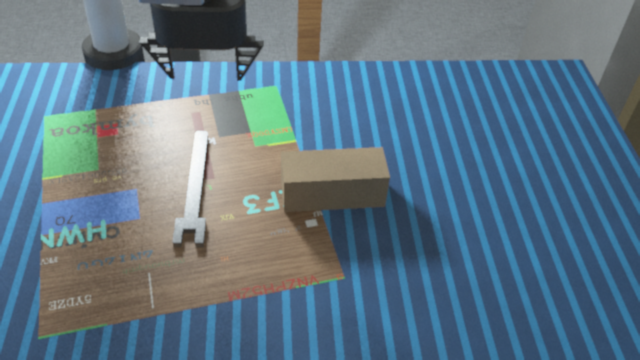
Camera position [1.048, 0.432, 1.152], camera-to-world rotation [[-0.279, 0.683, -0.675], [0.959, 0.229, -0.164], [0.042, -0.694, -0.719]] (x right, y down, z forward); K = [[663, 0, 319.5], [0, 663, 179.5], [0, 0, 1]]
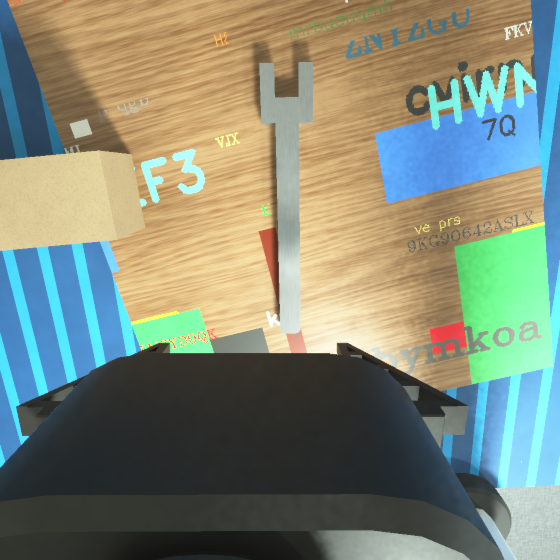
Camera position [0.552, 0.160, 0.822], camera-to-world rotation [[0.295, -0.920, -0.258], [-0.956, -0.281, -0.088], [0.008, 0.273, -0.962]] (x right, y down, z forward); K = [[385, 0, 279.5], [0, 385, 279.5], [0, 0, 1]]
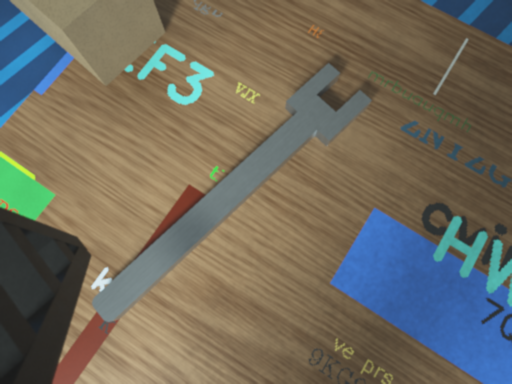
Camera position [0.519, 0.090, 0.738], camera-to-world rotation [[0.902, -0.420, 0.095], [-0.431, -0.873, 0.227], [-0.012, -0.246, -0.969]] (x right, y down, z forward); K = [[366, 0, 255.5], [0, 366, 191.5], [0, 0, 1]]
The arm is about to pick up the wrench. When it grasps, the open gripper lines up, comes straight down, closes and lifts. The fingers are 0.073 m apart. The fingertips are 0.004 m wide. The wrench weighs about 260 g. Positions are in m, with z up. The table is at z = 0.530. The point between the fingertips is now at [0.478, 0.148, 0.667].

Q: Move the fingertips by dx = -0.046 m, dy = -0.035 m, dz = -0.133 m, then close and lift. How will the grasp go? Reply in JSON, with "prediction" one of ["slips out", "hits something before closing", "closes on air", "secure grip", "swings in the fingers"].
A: {"prediction": "closes on air"}

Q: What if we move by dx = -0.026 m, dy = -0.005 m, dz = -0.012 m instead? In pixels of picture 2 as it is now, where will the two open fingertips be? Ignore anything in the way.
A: [175, 386] and [324, 386]

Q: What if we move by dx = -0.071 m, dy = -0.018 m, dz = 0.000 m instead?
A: [174, 483] and [323, 483]
